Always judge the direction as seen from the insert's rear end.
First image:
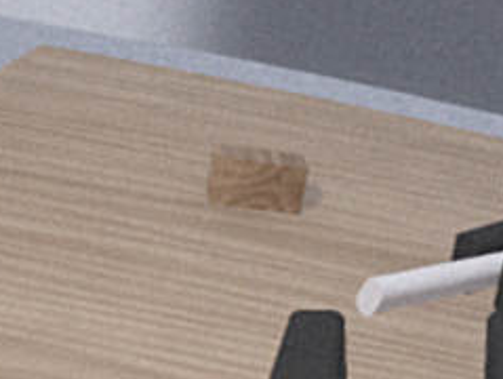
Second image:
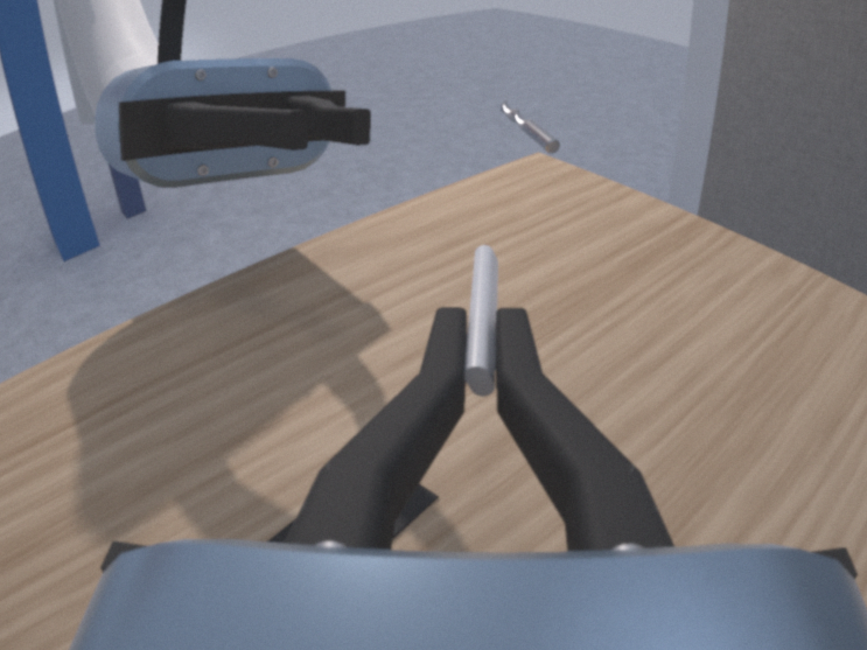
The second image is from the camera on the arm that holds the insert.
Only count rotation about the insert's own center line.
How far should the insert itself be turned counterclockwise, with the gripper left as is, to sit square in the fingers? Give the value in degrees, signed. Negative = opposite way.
-24.3
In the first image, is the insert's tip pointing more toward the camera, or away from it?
toward
